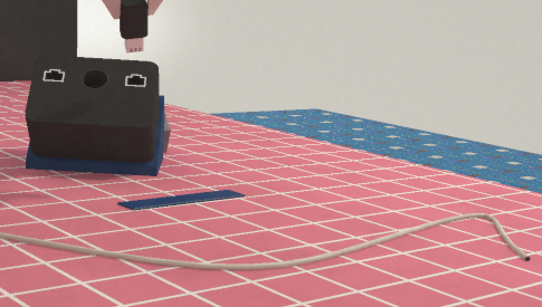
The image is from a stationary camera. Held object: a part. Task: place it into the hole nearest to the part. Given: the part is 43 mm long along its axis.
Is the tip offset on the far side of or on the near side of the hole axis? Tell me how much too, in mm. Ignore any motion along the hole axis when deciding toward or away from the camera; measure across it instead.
0.8 mm to the far side
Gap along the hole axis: 30.0 mm
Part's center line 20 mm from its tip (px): (133, 27)
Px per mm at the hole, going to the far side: 1.0
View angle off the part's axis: 44°
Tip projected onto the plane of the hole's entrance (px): (135, 80)
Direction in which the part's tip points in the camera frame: [-0.09, 0.51, 0.85]
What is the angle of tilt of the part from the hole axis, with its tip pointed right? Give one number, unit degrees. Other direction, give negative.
-1
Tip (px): (134, 48)
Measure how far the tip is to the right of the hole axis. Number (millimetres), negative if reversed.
0.2
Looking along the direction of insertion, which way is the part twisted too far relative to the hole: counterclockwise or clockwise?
counterclockwise
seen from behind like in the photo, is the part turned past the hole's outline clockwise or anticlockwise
anticlockwise
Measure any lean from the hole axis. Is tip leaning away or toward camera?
away
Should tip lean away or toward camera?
toward
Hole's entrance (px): (135, 81)
